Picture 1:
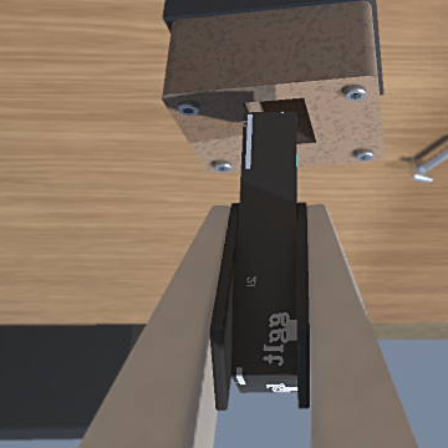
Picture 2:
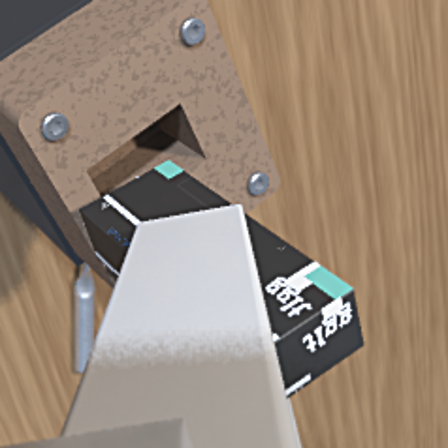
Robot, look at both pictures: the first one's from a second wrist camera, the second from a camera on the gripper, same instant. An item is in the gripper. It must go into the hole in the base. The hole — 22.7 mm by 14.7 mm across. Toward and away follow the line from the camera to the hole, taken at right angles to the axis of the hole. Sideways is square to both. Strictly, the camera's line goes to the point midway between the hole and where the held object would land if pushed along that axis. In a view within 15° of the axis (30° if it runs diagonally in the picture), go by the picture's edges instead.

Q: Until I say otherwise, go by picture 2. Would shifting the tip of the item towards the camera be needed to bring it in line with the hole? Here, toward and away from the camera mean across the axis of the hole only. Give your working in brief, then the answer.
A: Picture 2: tip at (132, 208), hole at (148, 164)
Picture 1: tip at (271, 133), hole at (281, 123)
Let g be the gap along the axis, d the offset away from picture 2's camera, and s the offset downward in picture 2
s ≈ 8.5 mm
In picture 2 it looks 2.4 mm out along the axis: 0.61 g + 0.79 d - 0.03 s = 2.4
In picture 1 it looks 2.2 mm out along the axis: 0.87 g + 0.25 d - 0.43 s = 2.2
Solving: g = 7.4 mm, d = -2.4 mm
So: No
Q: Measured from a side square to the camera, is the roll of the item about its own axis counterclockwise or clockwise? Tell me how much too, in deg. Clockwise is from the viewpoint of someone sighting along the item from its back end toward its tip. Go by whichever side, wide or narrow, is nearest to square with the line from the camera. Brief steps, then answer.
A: Across its tip, its midline runs from (87, 233) to (175, 184)
Square to the camera, that would run from (98, 249) to (165, 168)
So it's rolled about 26° clockwise
So: 26 degrees clockwise
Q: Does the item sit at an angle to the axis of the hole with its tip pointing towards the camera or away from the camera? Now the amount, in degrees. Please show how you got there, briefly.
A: If it were straight, the item would be seen about 38° from end-on
It's seen about 38° from end-on
Its back end leans 38 - 38 = 0°
So: 0 degrees
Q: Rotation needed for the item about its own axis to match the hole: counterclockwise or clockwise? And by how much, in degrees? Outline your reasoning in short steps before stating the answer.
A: Across its tip, its midline runs from (87, 233) to (175, 184)
Matched to the hole, that would run from (90, 239) to (173, 178)
So it's rolled about 9° clockwise
So: 9 degrees counterclockwise
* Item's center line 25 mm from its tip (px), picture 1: (269, 237)
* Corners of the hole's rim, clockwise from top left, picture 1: (242, 103), (304, 97), (316, 142), (261, 147)
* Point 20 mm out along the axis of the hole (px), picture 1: (280, 198)
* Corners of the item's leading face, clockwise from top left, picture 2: (78, 208), (168, 159), (182, 208), (96, 257)
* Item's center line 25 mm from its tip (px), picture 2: (204, 267)
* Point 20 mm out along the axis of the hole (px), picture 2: (204, 204)
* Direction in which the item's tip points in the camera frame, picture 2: [-0.53, -0.36, 0.76]
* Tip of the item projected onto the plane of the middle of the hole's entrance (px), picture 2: (114, 193)
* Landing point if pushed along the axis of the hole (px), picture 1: (272, 106)
